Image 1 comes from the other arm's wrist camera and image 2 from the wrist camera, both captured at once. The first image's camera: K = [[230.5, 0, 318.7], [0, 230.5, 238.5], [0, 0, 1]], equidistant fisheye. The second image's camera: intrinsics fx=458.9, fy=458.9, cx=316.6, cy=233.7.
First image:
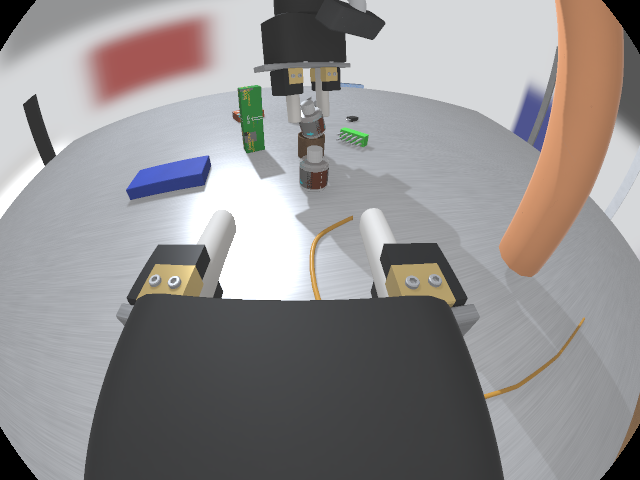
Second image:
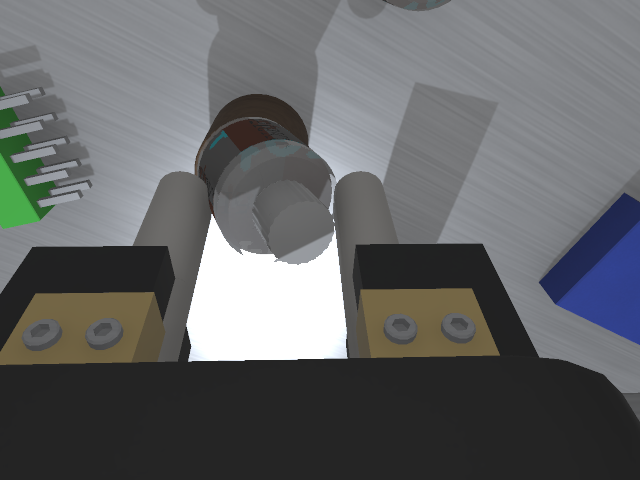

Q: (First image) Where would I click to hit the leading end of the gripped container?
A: [314, 132]
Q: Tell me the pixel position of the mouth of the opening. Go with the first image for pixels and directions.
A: [311, 134]
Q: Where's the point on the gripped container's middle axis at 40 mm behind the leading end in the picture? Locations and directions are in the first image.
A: [306, 104]
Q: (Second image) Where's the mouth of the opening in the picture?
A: [252, 176]
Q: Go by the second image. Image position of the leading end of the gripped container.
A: [249, 167]
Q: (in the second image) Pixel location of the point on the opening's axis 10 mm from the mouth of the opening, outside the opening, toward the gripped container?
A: [249, 191]
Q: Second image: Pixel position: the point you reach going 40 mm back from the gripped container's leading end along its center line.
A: [299, 230]
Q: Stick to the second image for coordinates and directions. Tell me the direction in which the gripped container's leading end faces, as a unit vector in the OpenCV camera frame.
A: [-0.38, -0.44, 0.82]
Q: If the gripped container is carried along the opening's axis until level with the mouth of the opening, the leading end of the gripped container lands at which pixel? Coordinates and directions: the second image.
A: [250, 161]
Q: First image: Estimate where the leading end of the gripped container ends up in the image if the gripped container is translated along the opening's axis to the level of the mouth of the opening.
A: [314, 135]
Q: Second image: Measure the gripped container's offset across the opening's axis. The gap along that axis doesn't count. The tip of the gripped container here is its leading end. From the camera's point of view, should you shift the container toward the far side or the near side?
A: The far side
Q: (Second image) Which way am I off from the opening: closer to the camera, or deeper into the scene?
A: Closer to the camera.
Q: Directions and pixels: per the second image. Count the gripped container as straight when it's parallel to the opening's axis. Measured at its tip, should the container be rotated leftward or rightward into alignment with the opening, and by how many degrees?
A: Rightward, 19°
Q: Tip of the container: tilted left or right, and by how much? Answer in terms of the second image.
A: Left by 19°
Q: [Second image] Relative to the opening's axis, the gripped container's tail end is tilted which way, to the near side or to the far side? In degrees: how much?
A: near side, 8°
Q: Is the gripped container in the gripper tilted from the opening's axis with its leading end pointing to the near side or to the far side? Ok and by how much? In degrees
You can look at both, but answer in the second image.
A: far side, 8°
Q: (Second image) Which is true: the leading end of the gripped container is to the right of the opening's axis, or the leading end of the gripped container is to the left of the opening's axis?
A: left
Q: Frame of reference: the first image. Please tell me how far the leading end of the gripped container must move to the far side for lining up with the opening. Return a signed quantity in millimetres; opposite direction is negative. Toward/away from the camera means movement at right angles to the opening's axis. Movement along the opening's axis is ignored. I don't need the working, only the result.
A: 3.4
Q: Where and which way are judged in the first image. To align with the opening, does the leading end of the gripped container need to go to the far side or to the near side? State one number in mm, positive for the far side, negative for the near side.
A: 3.4
